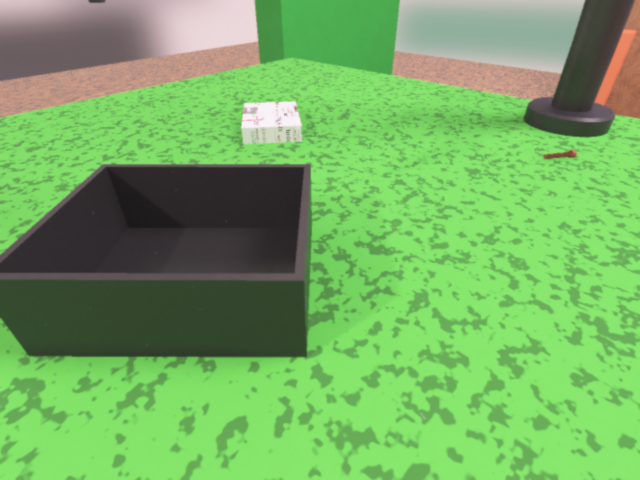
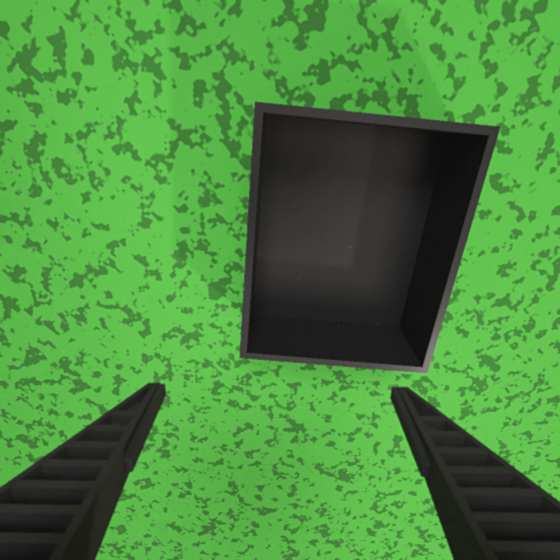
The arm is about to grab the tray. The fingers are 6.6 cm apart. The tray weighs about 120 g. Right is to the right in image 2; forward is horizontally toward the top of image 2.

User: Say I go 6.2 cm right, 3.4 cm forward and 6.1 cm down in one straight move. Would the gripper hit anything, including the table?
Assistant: No
